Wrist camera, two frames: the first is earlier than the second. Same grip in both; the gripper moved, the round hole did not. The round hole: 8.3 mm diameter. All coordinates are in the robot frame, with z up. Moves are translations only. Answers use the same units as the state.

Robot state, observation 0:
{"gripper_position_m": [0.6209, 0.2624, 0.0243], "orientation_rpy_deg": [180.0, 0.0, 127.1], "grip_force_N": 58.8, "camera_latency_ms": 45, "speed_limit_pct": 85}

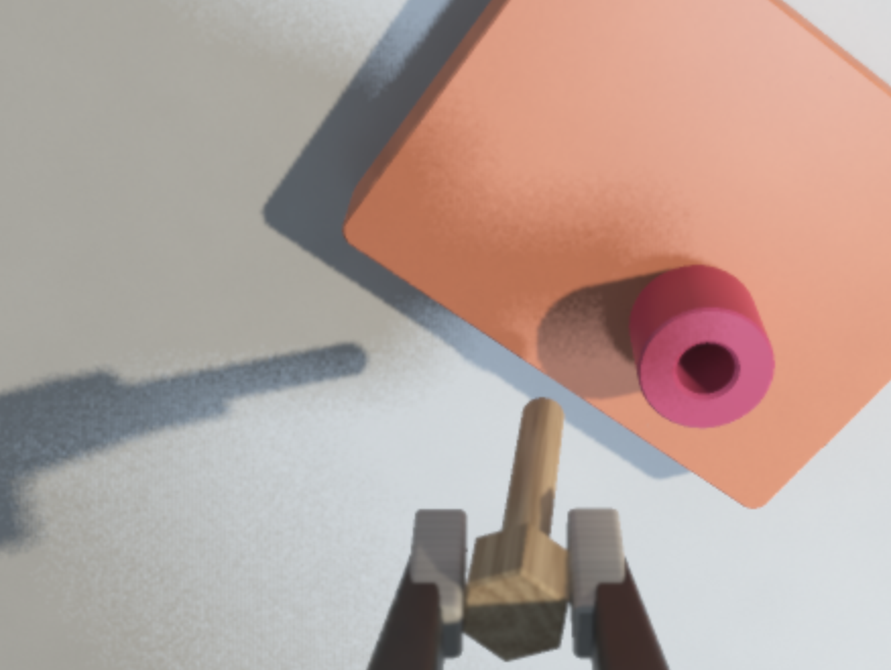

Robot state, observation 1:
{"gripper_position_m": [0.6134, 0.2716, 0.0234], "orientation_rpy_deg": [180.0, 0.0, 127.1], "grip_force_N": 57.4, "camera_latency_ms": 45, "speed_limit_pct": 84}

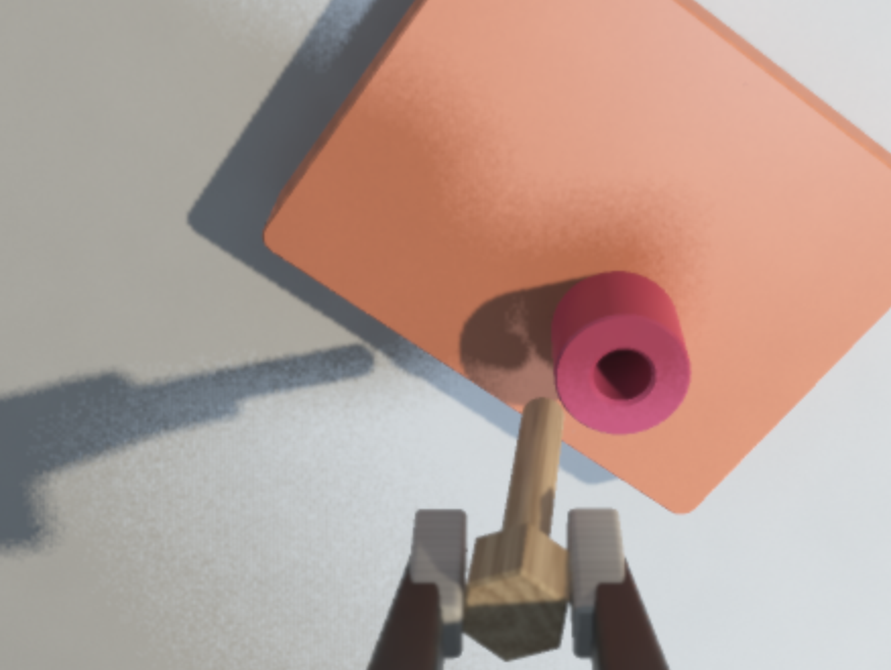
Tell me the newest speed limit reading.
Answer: 84%
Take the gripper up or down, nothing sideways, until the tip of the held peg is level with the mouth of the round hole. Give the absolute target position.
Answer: [0.6134, 0.2716, 0.0230]
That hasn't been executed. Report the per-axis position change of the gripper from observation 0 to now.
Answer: [-0.0075, 0.0092, -0.0009]
